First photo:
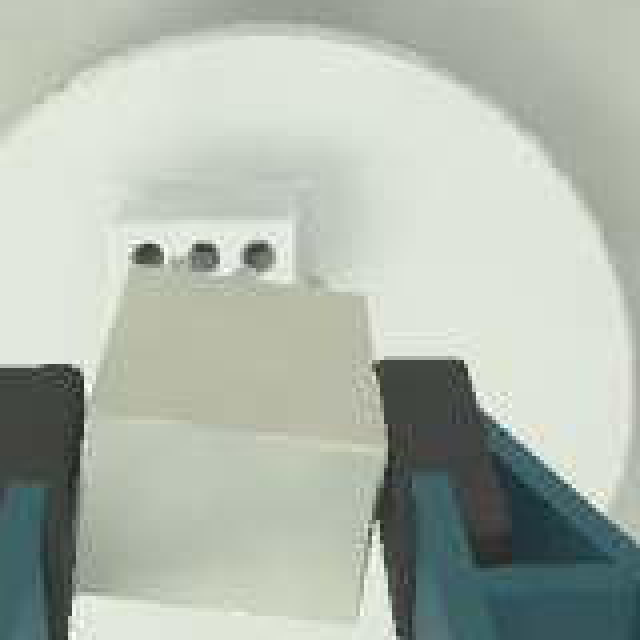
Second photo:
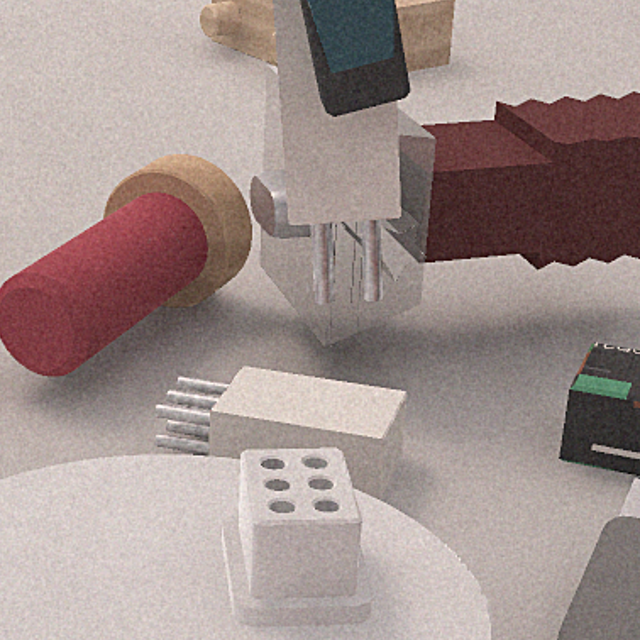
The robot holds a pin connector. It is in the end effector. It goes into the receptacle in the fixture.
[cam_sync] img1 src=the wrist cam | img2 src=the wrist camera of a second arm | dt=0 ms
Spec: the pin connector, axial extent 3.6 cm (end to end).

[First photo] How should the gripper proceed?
Tilt the pin connector's tail end 2 deg right and 6 deg up in the image, pivoting on its tip. Twist it 8 deg counterclockwise, as seen from its tail end. Shift the pin connector 3.2 mm left and 3.8 mm down in the image. Then push it straight in.
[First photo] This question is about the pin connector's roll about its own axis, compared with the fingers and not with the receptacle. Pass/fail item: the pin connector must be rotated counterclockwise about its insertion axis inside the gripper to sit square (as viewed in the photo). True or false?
True
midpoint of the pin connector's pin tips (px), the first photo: [241, 309]
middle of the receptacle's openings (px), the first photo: [204, 284]
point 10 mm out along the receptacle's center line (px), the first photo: [203, 309]
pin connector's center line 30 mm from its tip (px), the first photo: [228, 479]
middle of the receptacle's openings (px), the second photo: [299, 482]
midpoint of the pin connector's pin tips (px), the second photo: [349, 281]
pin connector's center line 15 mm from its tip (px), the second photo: [342, 142]
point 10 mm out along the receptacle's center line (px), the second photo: [303, 406]
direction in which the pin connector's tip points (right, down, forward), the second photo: [0.10, 0.86, 0.50]
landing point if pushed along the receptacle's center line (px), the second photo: [335, 495]
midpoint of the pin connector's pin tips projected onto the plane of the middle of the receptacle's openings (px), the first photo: [237, 244]
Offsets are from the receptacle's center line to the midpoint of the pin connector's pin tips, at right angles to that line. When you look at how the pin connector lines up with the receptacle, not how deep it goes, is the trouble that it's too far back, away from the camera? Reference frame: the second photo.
No
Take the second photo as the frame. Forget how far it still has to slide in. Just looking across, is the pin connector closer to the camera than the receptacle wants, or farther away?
closer
